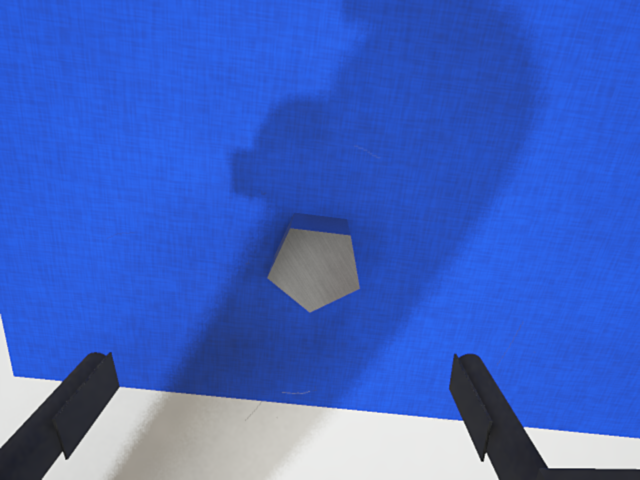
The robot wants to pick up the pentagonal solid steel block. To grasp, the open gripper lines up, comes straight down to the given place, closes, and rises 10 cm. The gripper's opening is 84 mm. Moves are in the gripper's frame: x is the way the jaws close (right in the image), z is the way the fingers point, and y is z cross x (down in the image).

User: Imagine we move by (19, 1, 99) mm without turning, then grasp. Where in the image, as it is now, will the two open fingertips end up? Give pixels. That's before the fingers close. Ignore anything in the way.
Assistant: (258, 237) and (425, 238)

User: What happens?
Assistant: It's held firmly, and lifts cleanly.

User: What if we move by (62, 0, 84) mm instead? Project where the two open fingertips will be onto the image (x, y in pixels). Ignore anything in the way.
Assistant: (345, 247) and (526, 247)

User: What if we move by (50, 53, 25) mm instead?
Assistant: (317, 443) and (549, 444)
